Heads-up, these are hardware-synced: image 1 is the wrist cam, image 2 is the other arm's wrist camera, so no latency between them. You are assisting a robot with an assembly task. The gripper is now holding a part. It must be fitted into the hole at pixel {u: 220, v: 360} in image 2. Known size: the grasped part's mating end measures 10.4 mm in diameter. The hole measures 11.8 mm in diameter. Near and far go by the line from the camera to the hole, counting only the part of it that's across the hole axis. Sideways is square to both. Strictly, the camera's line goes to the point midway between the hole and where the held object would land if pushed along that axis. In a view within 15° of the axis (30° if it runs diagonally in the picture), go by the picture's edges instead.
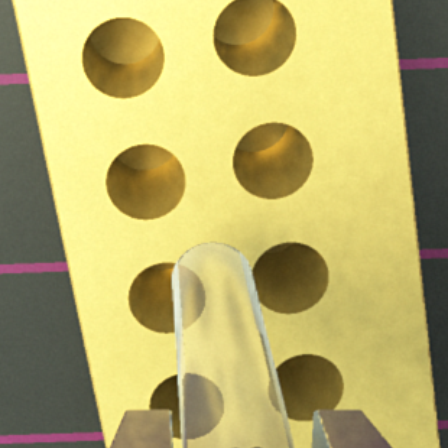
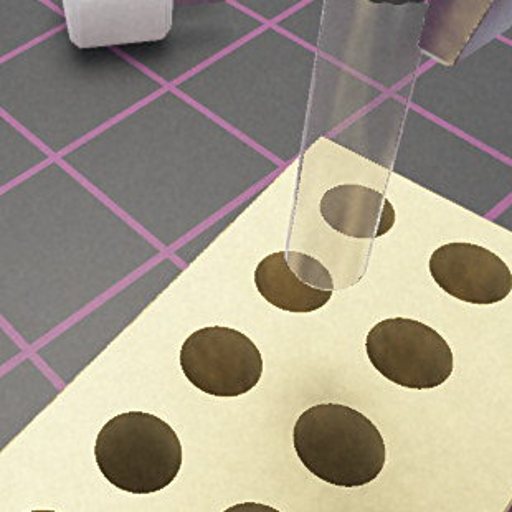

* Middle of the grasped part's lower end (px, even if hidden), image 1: (211, 276)
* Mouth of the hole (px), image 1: (166, 298)
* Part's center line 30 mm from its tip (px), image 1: (230, 403)
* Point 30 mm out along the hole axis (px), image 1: (174, 404)
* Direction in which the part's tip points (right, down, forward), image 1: [0.01, -0.28, 0.96]
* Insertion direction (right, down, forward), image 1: [0.00, -0.27, 0.96]
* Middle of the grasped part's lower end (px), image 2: (324, 261)
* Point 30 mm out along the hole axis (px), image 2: (238, 225)
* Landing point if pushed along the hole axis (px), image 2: (306, 340)
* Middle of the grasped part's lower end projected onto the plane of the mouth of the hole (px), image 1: (202, 224)
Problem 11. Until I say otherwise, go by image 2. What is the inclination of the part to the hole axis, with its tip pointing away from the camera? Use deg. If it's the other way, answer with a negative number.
0
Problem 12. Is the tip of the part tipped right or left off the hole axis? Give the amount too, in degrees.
Right, 1 deg
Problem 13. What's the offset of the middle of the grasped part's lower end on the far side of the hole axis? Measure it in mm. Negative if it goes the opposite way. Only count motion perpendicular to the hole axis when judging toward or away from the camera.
6.8
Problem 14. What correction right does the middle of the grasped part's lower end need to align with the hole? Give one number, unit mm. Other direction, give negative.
-11.0
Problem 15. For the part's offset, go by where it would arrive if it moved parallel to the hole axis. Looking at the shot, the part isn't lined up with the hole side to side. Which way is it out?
Right
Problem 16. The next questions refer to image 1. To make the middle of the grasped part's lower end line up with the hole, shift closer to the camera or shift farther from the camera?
Farther
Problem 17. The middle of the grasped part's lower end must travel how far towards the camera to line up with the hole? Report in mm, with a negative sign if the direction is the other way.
-11.2
